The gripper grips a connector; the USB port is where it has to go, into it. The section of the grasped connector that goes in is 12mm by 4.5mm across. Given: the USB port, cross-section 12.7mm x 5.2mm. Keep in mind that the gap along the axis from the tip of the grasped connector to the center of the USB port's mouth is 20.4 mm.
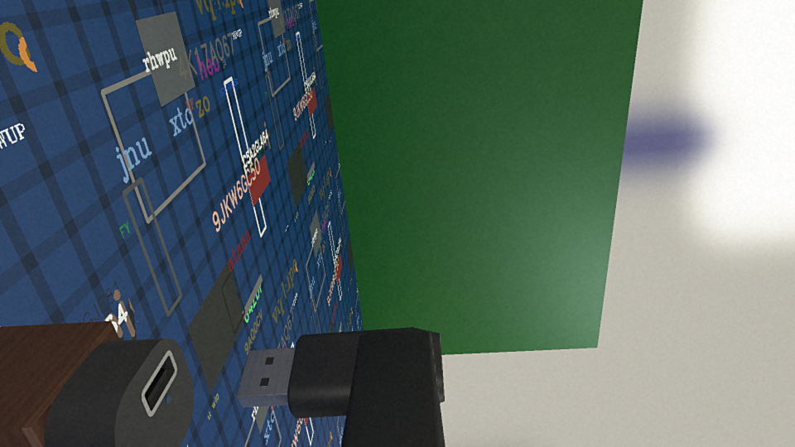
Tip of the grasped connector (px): (245, 378)
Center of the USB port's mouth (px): (160, 382)
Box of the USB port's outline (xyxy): [143, 354, 174, 412]
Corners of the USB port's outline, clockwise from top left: (168, 354), (174, 370), (151, 412), (143, 395)
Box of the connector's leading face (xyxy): [235, 349, 254, 408]
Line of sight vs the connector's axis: 67.5°
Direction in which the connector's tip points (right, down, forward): [-0.99, 0.09, 0.09]
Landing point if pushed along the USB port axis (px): (157, 382)
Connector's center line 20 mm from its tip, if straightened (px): (333, 374)
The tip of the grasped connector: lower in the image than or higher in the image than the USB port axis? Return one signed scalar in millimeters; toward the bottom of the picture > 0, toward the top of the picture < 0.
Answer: 0.0
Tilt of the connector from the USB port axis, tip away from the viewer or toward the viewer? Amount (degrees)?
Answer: 2.2° away
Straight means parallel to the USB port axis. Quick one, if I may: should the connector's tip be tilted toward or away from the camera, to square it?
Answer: Toward
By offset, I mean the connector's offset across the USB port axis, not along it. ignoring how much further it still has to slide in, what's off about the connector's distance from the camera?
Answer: it's too close
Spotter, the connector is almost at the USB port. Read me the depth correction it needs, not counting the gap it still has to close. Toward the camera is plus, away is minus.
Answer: -1.0 mm
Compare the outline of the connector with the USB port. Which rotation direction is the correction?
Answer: Clockwise
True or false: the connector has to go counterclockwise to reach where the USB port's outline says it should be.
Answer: False.
